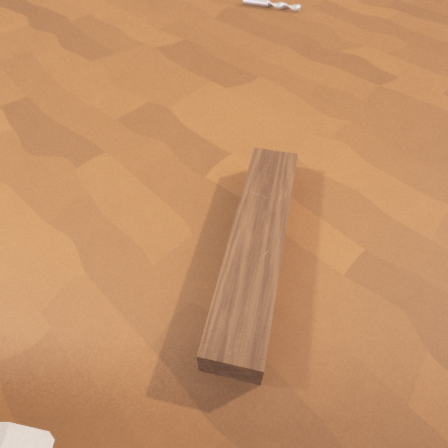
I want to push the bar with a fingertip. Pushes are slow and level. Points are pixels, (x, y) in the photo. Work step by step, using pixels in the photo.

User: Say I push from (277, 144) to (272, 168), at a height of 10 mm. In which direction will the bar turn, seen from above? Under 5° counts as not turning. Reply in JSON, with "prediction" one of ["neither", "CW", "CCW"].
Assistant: Center of mass: (256, 244)
The line of the push goes through the center of mass.
That leaves almost no lever to turn it.
Answer: {"prediction": "neither"}
